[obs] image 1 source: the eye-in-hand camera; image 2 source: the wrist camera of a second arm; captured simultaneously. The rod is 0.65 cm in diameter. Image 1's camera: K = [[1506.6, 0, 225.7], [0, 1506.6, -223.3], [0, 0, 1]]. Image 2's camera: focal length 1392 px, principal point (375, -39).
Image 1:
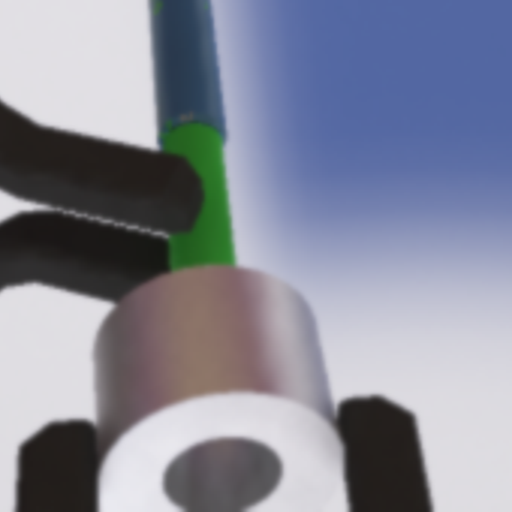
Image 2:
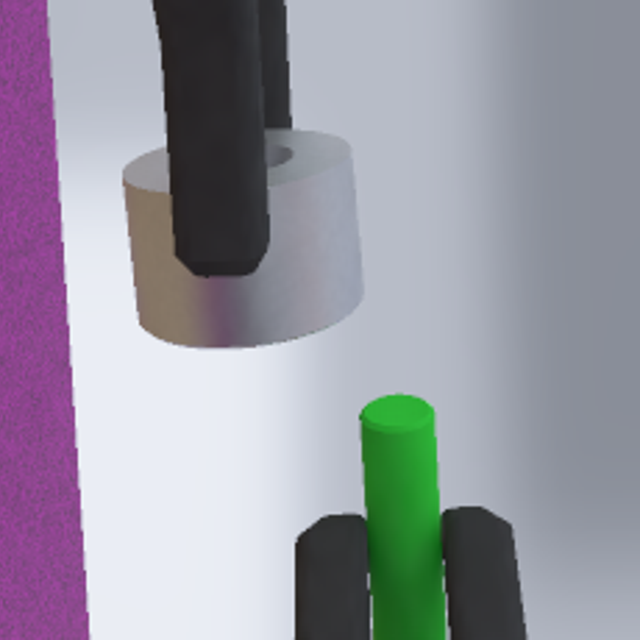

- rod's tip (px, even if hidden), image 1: (209, 332)
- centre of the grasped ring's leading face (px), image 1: (205, 343)
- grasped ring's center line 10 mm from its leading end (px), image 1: (218, 446)
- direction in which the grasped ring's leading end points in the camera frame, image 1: [-0.12, -0.49, 0.87]
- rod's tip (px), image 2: (396, 409)
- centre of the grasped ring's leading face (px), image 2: (252, 304)
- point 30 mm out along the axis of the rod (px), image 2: (377, 70)
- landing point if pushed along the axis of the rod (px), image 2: (260, 420)
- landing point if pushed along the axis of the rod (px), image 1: (196, 247)
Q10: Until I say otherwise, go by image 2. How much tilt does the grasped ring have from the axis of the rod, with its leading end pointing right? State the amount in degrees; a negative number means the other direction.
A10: 1
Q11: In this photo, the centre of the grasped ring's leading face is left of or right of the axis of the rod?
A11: left
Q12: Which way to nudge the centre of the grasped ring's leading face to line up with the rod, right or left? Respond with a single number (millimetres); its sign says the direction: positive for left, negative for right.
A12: -12
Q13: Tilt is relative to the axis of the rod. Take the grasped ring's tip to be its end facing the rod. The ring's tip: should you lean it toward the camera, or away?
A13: away
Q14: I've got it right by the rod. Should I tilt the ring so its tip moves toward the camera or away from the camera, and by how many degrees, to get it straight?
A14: Tip away from the camera, 2°
